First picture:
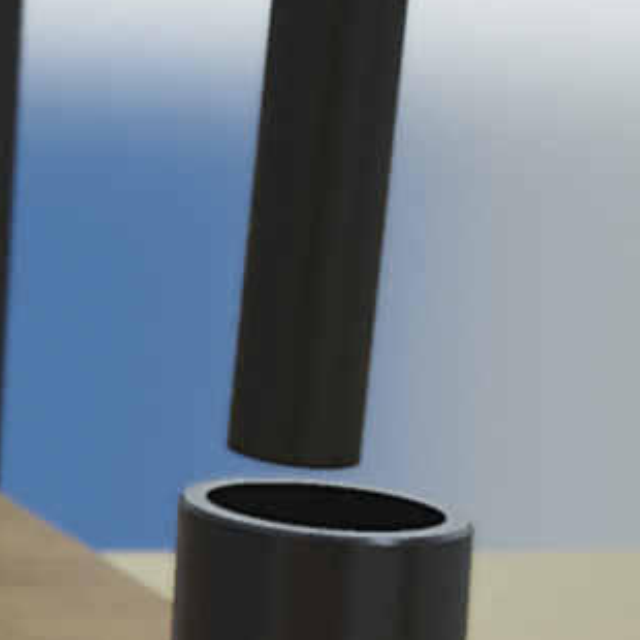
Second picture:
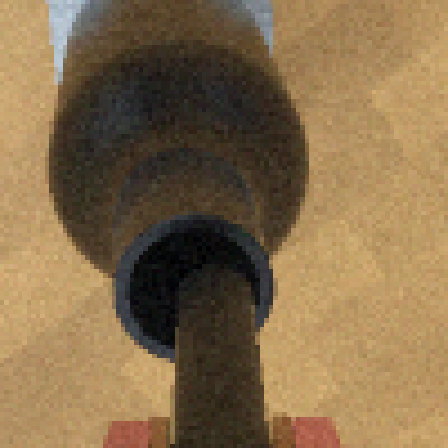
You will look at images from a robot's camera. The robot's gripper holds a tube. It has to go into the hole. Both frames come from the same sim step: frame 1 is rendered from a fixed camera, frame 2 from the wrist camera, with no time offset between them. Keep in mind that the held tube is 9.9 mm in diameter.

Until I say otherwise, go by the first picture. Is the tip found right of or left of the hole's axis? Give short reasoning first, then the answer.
Tip at (293, 453), hole at (324, 506)
Gap along the axis ≈ 3.7 mm
Pushed straight in, it lands at (290, 502)
Its miss has a component of 34.9 px left
Scale that way ≈ 13.9 px/mm
Offset = 34.9 / 13.9 = 2.5 mm
=> left

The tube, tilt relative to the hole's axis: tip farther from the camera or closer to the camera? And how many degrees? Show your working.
If it were straight, the tube would be seen about 80° from end-on
It's seen about 77° from end-on
Its tail end leans 80 - 77 = 3° closer to the camera, so its tip points farther from the camera
=> 3° farther

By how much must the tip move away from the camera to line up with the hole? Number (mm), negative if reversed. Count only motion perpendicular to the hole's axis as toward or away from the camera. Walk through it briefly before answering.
The first picture: tip at (293, 453), hole at (324, 506)
The second picture: tip at (215, 301), hole at (194, 292)
Let g be the gap along the axis, d the offset away from the first picture's camera, and s the offset to the right in the first picture
s ≈ -2.5 mm
In the first picture it looks 3.7 mm out along the axis: 0.98 g + 0.19 d = 3.7
In the second picture it looks 1.5 mm out along the axis: 0.37 g + 0.93 d + 0.05 s = 1.5
Solving: g = 3.7 mm, d = 0.3 mm
=> -0.3

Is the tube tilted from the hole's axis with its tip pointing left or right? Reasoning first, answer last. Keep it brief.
Tip at (293, 453)
30 mm back along its center line: (334, 52)
If it were straight, that would be at (317, 49)
The difference has a component of 17.2 px right
At about 14.02 px/mm, that's 17.2 / 14.02 = 1.2 mm
Its tail end leans asin(1.2 / 30) = 2° that way, so its tip points left
=> left

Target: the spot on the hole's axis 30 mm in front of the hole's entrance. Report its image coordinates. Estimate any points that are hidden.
(349, 101)

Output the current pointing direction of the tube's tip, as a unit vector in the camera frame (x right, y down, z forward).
[-0.08, 0.99, 0.10]

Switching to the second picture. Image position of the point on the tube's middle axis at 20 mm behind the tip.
(217, 359)

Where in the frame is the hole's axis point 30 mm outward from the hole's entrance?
(207, 392)

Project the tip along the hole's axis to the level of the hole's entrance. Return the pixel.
(213, 290)
